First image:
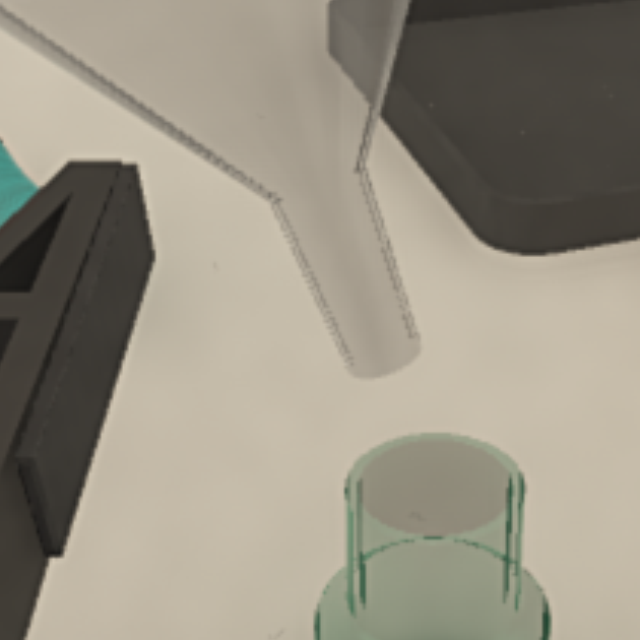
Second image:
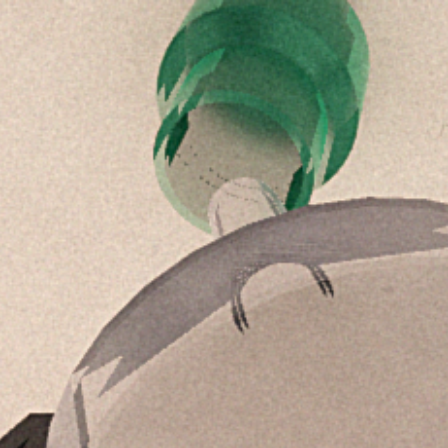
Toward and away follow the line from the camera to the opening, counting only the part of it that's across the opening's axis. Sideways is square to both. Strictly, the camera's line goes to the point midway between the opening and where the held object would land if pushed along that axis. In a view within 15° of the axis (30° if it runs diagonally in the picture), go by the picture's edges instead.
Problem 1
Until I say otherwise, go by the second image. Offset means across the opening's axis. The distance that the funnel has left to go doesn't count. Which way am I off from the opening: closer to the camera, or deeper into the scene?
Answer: Closer to the camera.

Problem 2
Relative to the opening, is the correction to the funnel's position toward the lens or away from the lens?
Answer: Away from the lens

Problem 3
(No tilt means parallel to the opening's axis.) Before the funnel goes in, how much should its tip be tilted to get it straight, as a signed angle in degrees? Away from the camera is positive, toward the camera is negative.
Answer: -9°

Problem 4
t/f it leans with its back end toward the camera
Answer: true

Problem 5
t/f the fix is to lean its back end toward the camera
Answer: false

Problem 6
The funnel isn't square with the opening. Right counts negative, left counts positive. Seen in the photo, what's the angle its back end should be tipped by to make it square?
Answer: 18°

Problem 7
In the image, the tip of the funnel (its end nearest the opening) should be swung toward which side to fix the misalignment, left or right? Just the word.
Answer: right

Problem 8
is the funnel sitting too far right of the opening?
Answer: yes

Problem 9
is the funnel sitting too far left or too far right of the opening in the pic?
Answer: too far right

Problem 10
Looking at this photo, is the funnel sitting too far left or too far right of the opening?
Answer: It's sitting too far right.
